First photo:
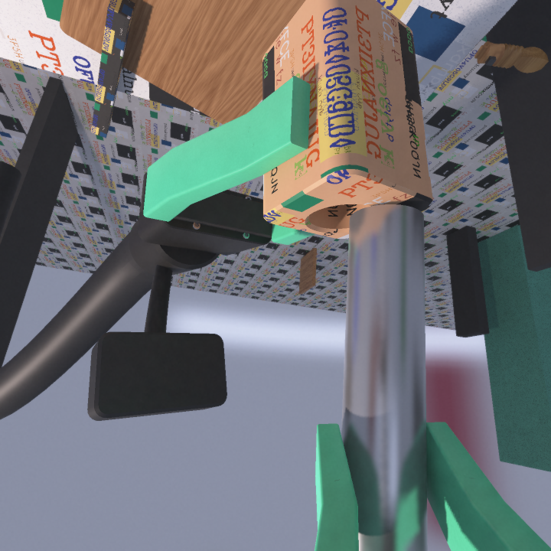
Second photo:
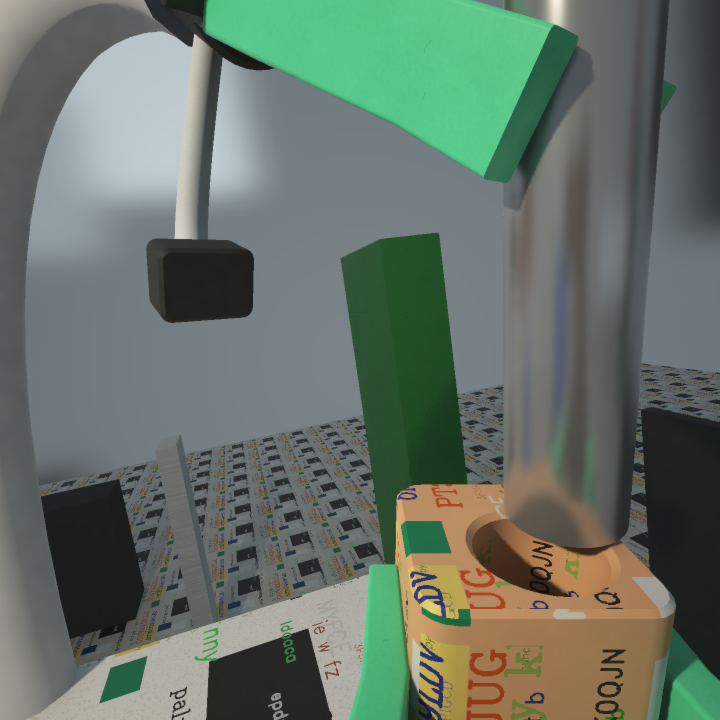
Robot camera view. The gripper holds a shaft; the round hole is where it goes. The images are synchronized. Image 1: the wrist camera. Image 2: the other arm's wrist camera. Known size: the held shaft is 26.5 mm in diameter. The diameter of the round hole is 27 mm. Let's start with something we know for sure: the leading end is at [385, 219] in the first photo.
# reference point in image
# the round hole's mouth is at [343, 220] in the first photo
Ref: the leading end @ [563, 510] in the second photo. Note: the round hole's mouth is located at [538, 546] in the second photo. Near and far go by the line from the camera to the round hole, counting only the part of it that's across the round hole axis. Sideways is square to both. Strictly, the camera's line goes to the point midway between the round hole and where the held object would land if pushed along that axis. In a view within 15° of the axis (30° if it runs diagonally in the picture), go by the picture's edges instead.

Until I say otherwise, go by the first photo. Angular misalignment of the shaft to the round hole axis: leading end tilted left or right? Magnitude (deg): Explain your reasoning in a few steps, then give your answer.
Leading end at [385, 219]
50 mm back along its center line: [383, 355]
If it were straight, that would be at [397, 356]
The difference has a component of 14.3 px left
At about 3.06 px/mm, that's 14.3 / 3.06 = 4.7 mm
Its rear end leans asin(4.7 / 50) = 5° that way, so its leading end points right
Answer: right, 5°
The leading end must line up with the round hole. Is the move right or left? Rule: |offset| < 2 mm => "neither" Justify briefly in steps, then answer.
Leading end at [385, 219], round hole at [343, 220]
Gap along the axis ≈ 1.4 mm
Pushed straight in, it lands at [385, 215]
Its miss has a component of 42.0 px right
Scale that way ≈ 2.72 px/mm
Offset = 42.0 / 2.72 = 15.4 mm
Answer: left
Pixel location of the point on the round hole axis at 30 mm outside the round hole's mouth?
[348, 297]
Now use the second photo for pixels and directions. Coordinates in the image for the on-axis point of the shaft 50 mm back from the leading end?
[570, 296]
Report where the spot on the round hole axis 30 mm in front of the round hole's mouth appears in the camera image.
[550, 408]
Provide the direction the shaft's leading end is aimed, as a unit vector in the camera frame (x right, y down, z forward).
[0.08, 0.97, 0.25]
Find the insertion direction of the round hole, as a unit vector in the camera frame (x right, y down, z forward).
[0.00, 0.98, 0.20]
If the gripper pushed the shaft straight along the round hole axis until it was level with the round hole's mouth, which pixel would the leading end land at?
[562, 516]
